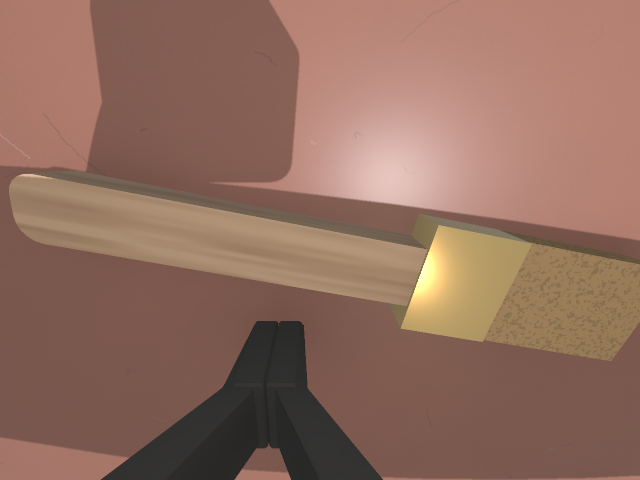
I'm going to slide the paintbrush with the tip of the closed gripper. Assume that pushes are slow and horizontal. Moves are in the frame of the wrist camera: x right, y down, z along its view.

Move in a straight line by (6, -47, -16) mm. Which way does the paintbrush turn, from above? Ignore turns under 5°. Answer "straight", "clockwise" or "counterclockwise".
clockwise

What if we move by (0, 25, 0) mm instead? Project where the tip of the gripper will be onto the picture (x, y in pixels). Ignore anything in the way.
(280, 426)
